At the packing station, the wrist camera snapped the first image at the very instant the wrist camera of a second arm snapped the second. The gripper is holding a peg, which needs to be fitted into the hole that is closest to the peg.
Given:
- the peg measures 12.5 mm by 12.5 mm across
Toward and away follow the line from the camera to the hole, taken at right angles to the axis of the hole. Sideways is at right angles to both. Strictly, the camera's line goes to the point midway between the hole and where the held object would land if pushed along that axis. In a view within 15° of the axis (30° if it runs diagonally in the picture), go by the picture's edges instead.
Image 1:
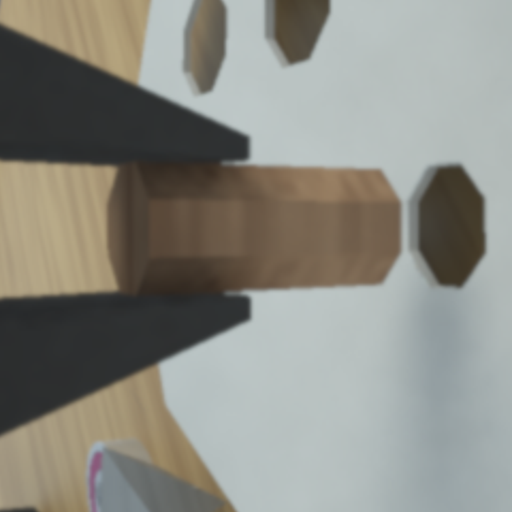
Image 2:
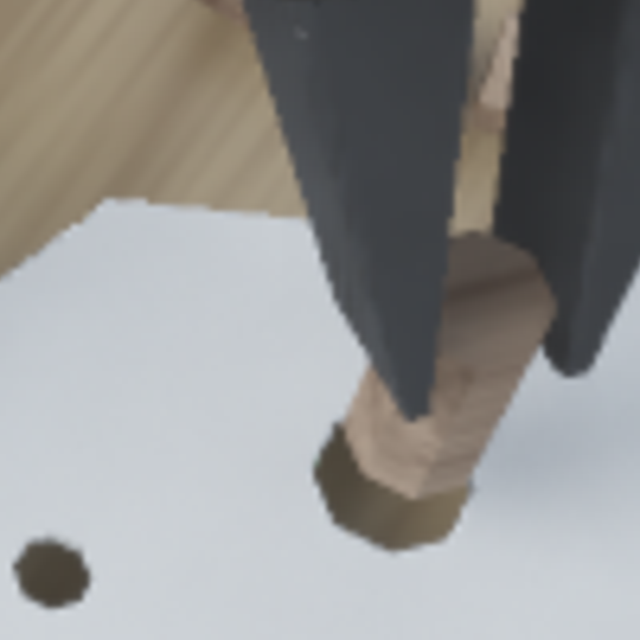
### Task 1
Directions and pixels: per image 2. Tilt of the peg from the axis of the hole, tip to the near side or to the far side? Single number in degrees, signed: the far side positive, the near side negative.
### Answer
0
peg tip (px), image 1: [368, 227]
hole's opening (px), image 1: [443, 226]
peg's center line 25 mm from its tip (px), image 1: [152, 228]
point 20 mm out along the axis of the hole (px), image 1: [293, 227]
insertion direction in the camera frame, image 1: [0.85, 0.00, 0.52]
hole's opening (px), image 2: [392, 477]
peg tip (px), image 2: [414, 432]
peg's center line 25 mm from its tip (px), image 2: [471, 312]
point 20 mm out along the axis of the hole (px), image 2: [434, 389]
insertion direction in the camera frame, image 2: [-0.02, 0.54, 0.84]
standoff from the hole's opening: 0.0106 m
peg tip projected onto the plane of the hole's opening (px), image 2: [392, 477]
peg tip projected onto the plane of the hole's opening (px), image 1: [443, 226]
